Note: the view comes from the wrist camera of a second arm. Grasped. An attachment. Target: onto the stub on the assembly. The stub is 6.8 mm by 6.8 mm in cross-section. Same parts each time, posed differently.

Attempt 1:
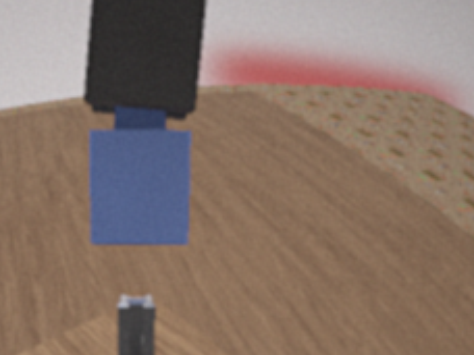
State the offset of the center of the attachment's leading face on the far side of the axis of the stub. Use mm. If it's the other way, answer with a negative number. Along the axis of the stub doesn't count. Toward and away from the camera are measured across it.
4.0
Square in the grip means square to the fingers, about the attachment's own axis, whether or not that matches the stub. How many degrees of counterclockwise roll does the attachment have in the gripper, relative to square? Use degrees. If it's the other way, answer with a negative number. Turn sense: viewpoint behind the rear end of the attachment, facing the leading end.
0
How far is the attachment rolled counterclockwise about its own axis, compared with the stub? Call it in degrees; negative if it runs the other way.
0

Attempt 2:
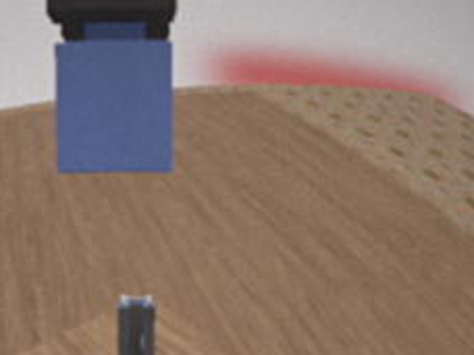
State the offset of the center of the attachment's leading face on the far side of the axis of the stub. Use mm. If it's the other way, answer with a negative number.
-7.6
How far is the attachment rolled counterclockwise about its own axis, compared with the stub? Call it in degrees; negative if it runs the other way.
0

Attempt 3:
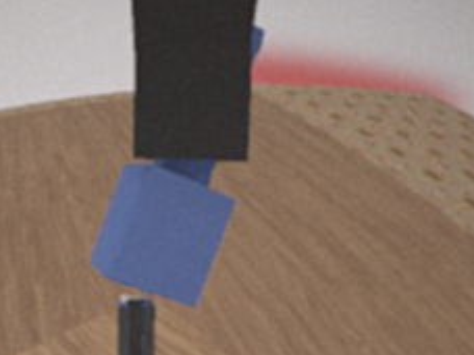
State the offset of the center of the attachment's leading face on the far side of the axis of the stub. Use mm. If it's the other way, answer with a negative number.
-1.5
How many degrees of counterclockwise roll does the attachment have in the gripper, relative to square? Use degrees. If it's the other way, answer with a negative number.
14
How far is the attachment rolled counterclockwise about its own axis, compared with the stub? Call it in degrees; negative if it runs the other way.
15

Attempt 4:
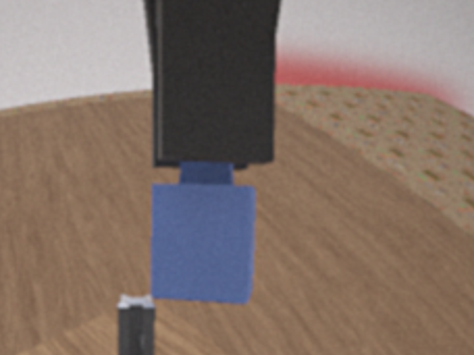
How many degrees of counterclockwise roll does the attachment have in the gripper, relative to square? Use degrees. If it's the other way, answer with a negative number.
-17
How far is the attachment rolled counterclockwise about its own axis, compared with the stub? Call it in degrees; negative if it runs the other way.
-16

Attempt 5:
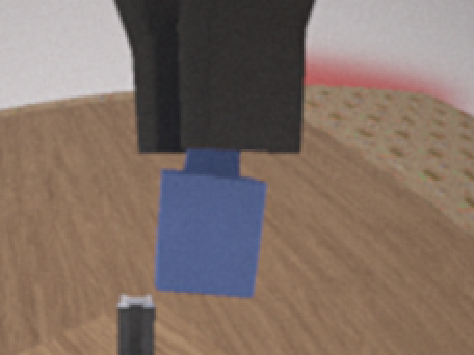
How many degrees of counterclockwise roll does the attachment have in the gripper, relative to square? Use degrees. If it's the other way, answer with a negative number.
-24
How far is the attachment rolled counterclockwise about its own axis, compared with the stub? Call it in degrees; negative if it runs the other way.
-1

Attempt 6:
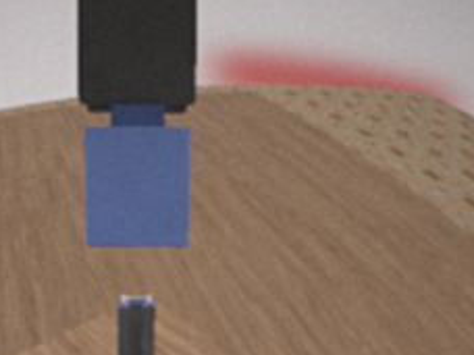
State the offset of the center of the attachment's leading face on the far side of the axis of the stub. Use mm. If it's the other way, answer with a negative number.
0.0
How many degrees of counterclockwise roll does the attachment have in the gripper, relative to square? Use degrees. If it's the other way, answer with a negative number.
0
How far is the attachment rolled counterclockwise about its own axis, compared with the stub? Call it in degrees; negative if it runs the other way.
0

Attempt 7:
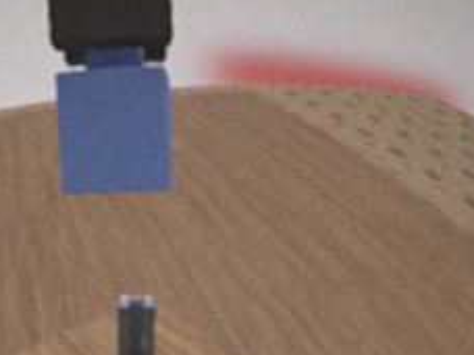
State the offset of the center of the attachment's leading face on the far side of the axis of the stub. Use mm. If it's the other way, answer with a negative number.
-2.5
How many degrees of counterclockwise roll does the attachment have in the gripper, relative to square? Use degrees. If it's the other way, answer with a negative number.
-7
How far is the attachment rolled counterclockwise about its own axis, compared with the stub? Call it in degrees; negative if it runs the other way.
-7
